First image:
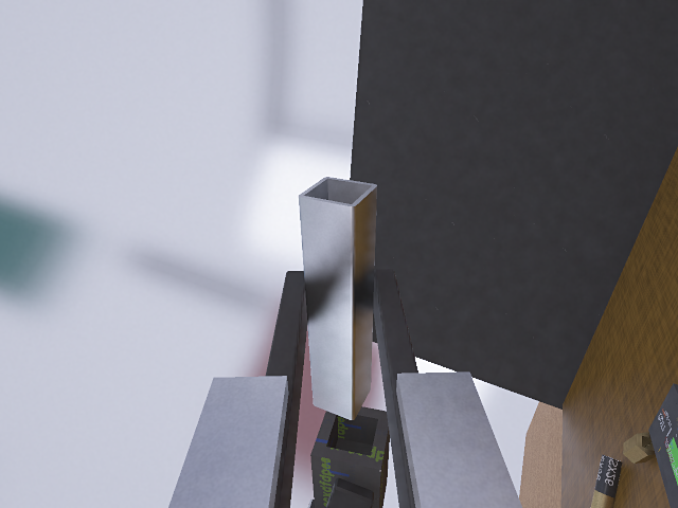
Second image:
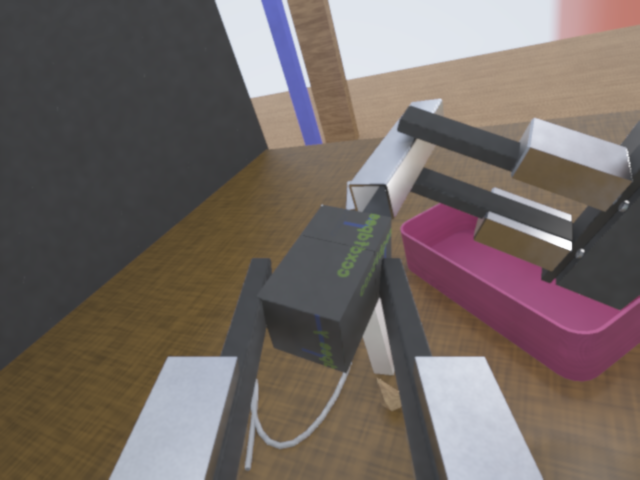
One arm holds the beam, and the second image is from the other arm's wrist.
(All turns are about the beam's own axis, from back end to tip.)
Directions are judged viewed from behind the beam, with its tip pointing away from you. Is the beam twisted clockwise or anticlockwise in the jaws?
clockwise

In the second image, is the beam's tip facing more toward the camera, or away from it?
toward

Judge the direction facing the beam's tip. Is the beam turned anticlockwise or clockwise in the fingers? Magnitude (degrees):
anticlockwise, 26°
